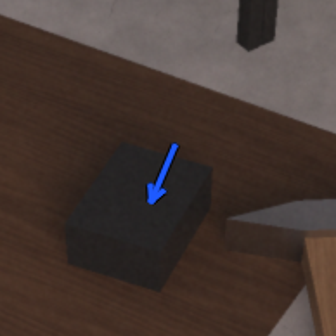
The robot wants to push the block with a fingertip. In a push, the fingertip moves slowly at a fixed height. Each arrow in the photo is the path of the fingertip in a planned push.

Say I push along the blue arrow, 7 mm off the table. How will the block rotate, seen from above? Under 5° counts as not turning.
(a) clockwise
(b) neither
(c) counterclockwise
b

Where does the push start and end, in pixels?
From (174, 145) to (151, 200)
